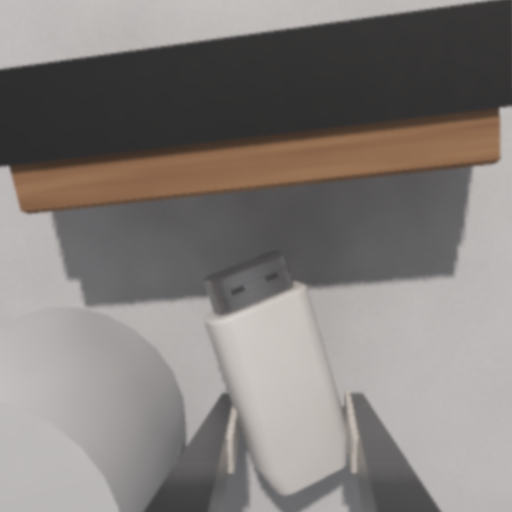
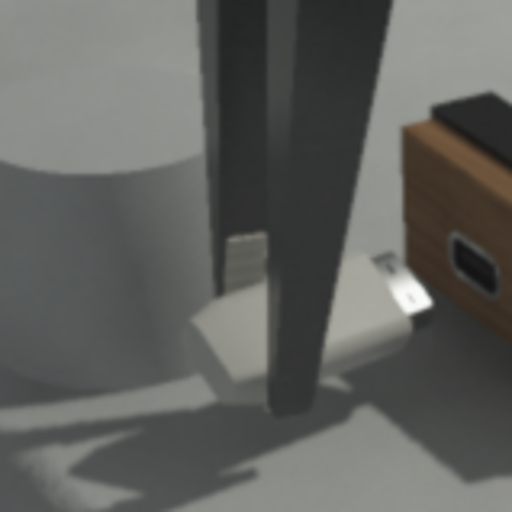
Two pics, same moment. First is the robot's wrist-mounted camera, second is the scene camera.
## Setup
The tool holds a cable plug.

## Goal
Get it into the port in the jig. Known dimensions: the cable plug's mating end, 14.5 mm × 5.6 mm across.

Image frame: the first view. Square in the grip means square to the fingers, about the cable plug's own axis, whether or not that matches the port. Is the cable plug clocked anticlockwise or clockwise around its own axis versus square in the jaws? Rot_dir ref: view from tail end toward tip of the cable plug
clockwise

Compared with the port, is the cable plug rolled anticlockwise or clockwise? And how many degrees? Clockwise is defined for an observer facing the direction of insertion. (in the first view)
33° clockwise

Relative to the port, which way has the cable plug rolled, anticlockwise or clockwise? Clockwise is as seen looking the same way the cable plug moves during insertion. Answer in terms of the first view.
clockwise

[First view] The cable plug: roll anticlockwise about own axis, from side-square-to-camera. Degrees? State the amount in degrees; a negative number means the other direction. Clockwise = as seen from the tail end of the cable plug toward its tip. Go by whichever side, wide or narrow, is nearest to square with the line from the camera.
-18

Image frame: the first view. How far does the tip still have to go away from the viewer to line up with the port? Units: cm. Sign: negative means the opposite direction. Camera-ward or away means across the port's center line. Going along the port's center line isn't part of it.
0.18

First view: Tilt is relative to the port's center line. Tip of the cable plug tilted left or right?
Left

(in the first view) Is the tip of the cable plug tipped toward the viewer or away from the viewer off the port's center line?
away
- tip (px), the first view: (243, 265)
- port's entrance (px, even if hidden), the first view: (211, 178)
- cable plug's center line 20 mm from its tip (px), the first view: (277, 371)
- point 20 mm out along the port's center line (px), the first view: (230, 294)
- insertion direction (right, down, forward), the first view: [-0.12, -0.92, -0.37]
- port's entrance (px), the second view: (474, 266)
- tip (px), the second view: (409, 288)
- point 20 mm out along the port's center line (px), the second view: (372, 294)
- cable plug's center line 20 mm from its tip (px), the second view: (313, 323)
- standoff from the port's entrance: 1.47 cm
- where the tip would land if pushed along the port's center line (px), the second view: (484, 267)
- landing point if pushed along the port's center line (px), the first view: (229, 177)
